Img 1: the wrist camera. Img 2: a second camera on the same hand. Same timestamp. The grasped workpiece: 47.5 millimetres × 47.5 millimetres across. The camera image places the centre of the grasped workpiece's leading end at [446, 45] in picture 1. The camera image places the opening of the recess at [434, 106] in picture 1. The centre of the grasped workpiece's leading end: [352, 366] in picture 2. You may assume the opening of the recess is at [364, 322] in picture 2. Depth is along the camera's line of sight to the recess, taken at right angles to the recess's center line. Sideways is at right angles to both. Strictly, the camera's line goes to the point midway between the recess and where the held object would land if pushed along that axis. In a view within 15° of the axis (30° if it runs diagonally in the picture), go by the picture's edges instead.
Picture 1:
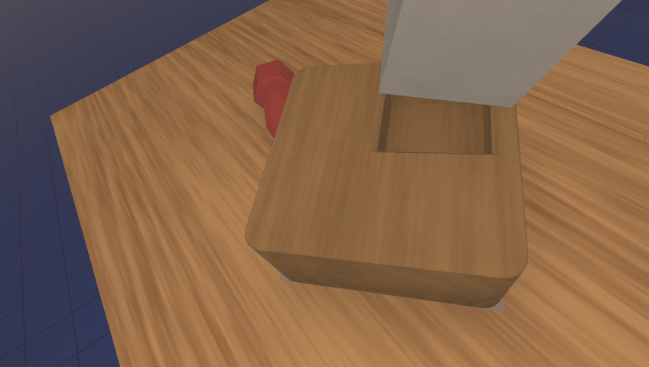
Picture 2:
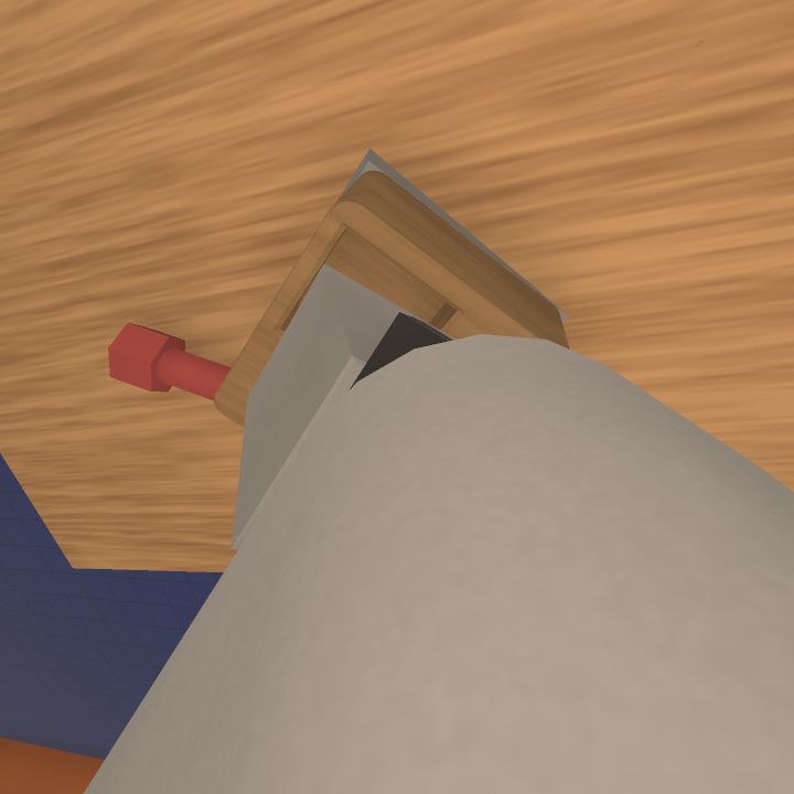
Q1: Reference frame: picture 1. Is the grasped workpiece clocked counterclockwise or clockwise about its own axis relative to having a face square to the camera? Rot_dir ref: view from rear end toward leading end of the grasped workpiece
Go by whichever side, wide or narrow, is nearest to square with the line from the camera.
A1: counterclockwise
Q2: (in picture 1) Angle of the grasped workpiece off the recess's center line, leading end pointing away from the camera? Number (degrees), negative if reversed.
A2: +12
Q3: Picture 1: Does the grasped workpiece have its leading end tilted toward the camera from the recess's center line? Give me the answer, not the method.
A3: no
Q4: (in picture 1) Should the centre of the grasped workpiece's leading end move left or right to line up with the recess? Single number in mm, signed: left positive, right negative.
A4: +3.5
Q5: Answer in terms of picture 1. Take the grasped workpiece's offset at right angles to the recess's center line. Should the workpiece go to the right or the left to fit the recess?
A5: It should go to the left.
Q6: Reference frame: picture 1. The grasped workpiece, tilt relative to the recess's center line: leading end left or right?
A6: left
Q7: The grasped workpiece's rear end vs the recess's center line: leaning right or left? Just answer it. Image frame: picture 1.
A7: right
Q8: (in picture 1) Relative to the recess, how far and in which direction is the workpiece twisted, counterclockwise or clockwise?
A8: It's twisted 2° counterclockwise.
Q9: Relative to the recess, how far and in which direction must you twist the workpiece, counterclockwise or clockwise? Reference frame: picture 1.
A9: Twist it 2° clockwise.
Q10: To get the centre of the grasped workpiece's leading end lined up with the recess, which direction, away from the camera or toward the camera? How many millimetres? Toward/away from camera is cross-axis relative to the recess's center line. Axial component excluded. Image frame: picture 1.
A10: away, 1.3 mm
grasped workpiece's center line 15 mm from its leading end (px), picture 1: [460, 16]
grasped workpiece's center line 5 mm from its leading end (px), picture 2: [354, 373]
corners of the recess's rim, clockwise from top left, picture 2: [344, 230], [457, 313], [381, 399], [278, 330]
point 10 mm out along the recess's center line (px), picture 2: [359, 334]
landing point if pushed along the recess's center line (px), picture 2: [372, 317]
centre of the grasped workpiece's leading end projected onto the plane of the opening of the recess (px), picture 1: [442, 108]
